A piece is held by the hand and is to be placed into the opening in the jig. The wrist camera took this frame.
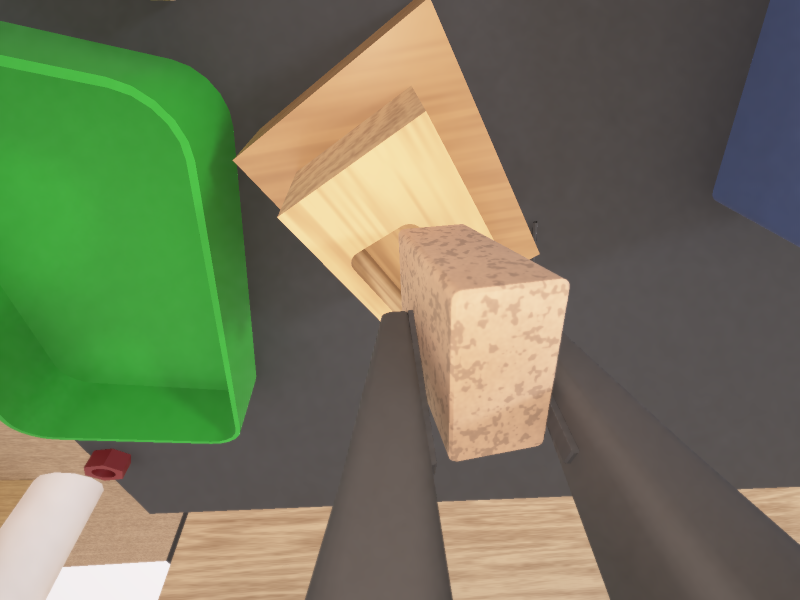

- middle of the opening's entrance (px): (413, 283)
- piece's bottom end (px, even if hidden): (433, 286)
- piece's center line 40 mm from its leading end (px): (502, 376)
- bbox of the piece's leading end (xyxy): [399, 225, 464, 340]
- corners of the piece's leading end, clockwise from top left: (399, 230), (464, 225), (461, 332), (404, 340)
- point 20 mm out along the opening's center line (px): (421, 332)
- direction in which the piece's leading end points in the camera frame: [-0.18, -0.39, 0.90]
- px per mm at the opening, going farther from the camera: 2.6
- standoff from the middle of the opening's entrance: 10 mm
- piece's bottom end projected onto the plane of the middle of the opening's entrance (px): (427, 263)

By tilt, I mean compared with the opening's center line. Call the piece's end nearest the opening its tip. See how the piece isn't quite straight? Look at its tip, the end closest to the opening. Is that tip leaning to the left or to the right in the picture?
Left

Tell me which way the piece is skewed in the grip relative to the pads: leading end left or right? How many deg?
left, 6°

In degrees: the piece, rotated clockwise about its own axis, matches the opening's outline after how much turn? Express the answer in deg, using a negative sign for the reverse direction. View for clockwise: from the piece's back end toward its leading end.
-32

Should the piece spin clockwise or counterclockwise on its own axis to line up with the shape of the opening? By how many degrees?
counterclockwise, 32°

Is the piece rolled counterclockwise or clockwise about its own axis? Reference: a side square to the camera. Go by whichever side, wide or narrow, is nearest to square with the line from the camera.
clockwise

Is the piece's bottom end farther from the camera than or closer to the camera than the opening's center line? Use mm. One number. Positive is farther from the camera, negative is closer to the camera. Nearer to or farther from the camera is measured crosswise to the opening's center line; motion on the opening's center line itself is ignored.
-6

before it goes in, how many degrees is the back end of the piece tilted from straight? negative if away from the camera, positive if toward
+16°
